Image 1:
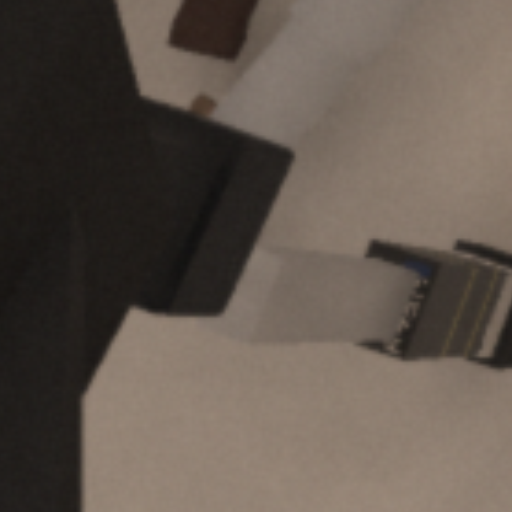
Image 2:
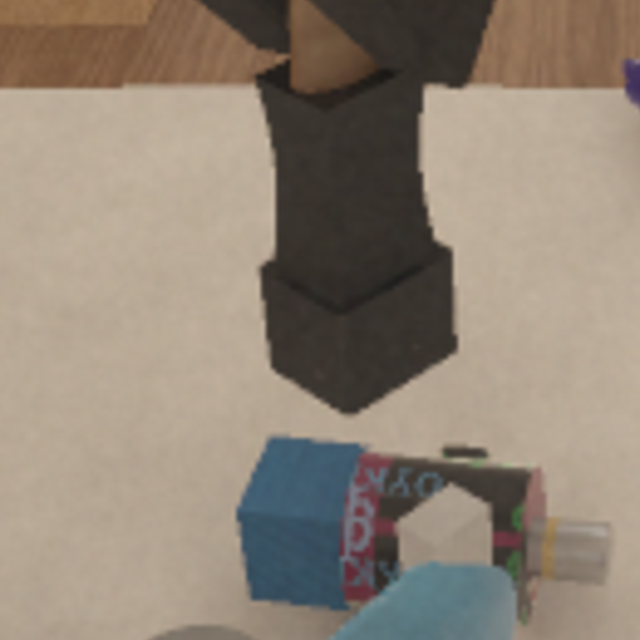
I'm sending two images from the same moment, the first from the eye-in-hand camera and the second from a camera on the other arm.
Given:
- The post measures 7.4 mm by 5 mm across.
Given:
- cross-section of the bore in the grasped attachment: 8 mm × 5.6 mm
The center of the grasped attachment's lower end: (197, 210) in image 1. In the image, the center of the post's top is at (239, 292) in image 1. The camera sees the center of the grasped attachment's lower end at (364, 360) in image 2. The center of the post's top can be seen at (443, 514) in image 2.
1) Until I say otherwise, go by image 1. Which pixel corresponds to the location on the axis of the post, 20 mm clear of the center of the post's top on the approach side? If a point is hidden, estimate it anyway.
(141, 287)

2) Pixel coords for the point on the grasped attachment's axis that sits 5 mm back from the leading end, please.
(170, 205)

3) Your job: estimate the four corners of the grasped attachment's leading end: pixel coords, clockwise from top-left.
(173, 104), (299, 151), (222, 319), (94, 270)

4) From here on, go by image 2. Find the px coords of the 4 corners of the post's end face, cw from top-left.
(396, 522), (451, 483), (490, 505), (435, 545)

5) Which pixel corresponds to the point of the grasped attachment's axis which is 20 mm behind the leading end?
(347, 159)

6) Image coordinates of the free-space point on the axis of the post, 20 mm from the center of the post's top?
(431, 339)

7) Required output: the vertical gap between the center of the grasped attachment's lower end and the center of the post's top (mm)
20

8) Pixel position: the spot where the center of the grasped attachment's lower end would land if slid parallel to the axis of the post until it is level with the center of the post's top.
(381, 540)

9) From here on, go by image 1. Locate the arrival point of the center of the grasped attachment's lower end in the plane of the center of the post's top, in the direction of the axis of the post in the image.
(289, 225)

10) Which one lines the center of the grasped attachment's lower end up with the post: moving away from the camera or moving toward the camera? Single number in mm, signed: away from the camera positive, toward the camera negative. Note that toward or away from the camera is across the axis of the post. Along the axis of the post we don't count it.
3

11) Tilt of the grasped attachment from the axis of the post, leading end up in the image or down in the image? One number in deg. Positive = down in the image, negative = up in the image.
0

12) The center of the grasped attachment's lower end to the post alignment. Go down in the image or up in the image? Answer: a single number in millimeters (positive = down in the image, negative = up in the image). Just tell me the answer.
6

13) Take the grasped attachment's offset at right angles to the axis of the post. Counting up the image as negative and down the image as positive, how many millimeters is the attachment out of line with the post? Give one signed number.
-6 mm

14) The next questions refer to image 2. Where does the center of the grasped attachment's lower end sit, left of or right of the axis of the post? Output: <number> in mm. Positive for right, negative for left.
-6

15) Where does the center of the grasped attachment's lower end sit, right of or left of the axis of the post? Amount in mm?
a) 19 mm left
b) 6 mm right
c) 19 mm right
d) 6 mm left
d

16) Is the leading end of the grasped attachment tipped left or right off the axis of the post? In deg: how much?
0°
